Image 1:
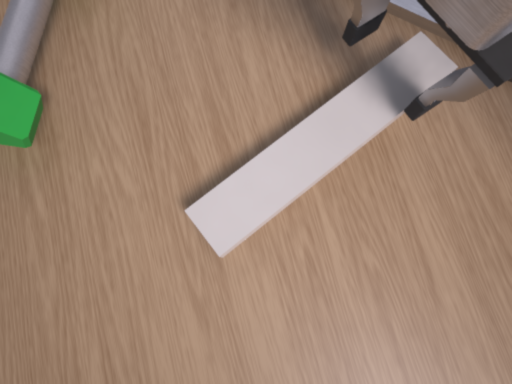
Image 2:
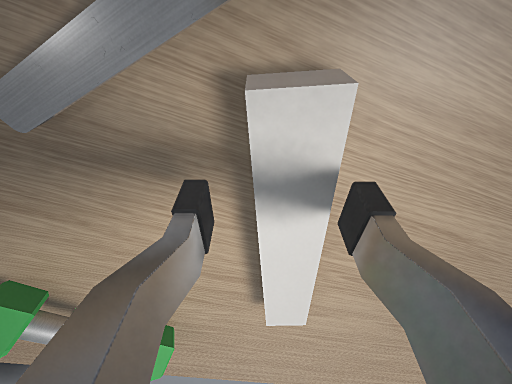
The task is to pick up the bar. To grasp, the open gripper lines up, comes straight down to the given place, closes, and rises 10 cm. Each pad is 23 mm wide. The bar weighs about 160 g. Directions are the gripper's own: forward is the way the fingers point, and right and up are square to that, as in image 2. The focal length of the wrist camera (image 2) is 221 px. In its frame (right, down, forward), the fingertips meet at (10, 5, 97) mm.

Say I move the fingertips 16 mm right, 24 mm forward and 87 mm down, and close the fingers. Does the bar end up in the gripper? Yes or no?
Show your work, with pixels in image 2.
Open fingertips: (250, 263) and (324, 264)
Their height above the table: 6 mm
Way in: clear.
The fingers overlap it by 16 mm from their tips.
Width at the pads: 39 mm
Once gripped, the pads press on it head-on.
Weight: about 160 g
Center of mass: (288, 249), 26 mm horizontally from the middle of where it's gripped
The pads can hold that.
Answer: Yes

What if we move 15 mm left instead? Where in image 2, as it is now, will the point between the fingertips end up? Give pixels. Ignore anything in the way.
(242, 203)

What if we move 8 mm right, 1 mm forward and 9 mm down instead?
(294, 216)

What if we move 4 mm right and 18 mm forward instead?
(283, 179)

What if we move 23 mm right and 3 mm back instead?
(332, 208)
